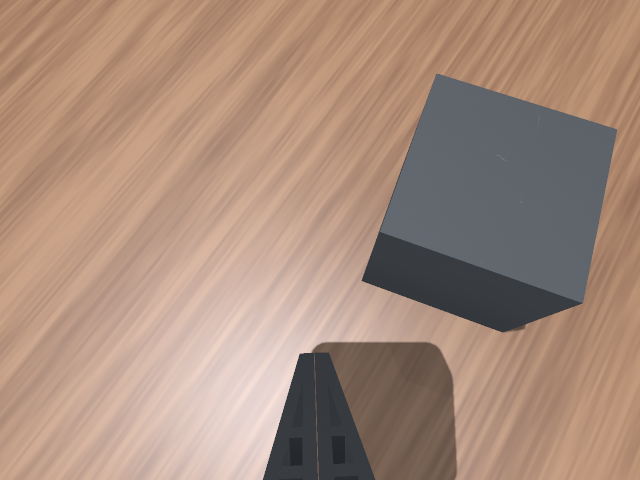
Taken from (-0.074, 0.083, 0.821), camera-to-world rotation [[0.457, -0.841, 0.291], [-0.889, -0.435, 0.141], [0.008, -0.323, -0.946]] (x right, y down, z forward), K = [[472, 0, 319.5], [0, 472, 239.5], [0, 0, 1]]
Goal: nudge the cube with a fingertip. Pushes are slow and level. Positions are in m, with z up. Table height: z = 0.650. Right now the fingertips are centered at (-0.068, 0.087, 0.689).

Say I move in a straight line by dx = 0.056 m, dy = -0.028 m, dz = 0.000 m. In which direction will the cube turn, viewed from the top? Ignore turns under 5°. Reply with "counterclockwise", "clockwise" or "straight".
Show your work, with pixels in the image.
The push goes from (314, 372) to (487, 243).
In the image, it goes mostly right.
The center of mass is at (472, 214). Projected to the push's height, it's at (485, 199).
The push's line passes below the center of mass.
Pushing right, below the center of mass, turns it counterclockwise.
Answer: counterclockwise

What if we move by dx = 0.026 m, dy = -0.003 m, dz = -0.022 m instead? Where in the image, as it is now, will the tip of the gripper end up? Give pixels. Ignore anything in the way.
(359, 308)

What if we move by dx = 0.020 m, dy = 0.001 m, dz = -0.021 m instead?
(341, 316)

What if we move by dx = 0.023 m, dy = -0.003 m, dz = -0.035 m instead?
(353, 321)

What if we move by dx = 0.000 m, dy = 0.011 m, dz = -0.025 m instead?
(284, 359)

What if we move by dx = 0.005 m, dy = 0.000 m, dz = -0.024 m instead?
(323, 362)

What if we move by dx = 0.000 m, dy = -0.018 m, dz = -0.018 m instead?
(367, 403)

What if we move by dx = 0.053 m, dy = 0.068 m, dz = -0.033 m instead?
(222, 168)
